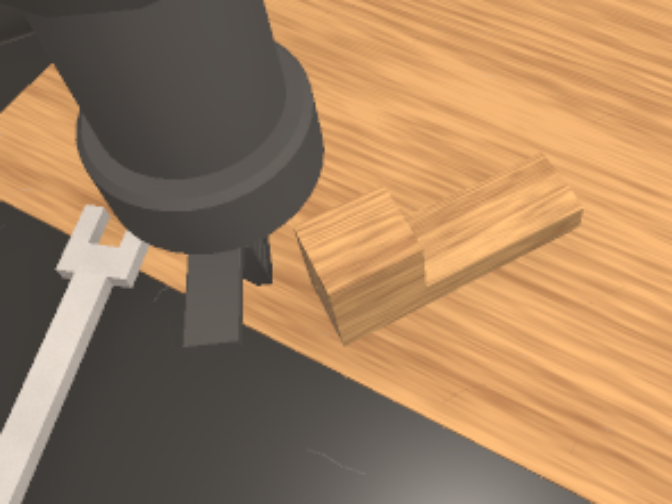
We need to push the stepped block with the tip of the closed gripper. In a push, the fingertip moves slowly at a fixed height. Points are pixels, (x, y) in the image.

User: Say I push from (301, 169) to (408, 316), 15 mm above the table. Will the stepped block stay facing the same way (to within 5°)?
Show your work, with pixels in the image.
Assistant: In the image, it goes mostly down.
The center of mass is at (416, 249).
The push's line passes left of the center of mass.
Pushing down, left of the center of mass, turns it counterclockwise.
Answer: No
